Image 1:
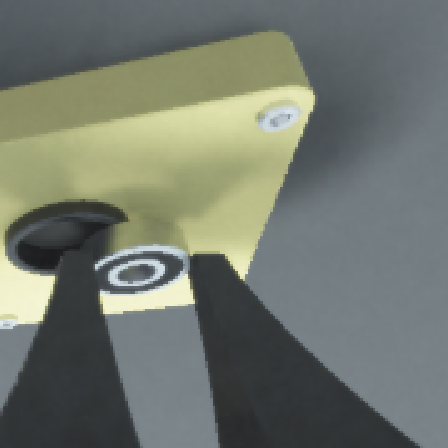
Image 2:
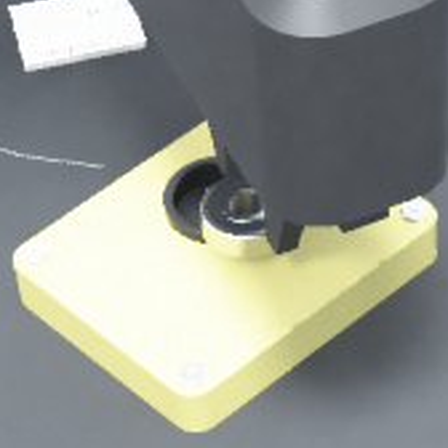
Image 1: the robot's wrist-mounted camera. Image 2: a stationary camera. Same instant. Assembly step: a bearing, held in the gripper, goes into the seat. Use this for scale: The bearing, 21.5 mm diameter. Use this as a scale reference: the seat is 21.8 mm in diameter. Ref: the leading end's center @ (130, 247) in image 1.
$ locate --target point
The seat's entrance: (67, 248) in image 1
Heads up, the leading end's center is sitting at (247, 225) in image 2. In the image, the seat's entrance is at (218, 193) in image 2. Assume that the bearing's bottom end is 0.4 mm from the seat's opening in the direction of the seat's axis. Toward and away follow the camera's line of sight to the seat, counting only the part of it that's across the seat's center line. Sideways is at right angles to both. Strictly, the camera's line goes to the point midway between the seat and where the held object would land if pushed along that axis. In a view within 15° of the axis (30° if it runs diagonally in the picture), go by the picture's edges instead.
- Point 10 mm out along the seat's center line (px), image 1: (73, 289)
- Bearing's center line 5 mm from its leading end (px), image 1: (134, 267)
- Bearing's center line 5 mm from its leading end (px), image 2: (246, 209)
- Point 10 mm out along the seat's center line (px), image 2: (215, 162)
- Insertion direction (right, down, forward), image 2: [0.05, 0.61, 0.79]
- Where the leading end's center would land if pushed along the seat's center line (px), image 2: (247, 226)
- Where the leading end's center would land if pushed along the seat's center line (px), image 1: (130, 245)

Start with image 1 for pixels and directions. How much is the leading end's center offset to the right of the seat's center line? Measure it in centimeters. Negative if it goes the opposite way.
1.29

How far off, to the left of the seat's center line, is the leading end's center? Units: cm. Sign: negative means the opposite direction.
-1.29
